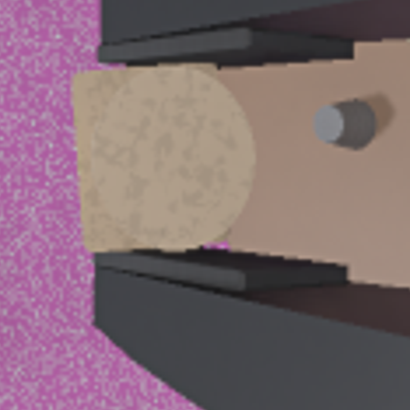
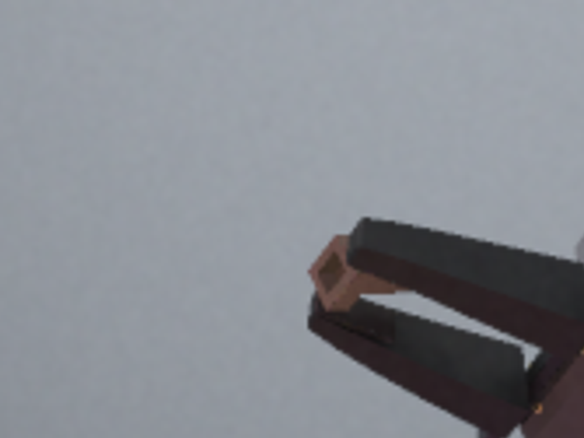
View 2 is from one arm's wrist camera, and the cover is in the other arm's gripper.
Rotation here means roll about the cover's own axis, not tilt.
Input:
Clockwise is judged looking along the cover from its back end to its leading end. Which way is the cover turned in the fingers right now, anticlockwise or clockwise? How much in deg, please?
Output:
6 degrees anticlockwise
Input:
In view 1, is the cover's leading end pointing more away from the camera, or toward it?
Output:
away
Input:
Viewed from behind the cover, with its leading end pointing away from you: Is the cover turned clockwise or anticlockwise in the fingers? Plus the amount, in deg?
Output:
6 degrees anticlockwise
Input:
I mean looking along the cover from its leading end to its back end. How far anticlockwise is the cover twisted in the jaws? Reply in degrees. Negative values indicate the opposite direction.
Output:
-6
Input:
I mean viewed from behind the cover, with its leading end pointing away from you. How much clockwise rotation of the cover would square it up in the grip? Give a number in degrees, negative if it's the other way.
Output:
6
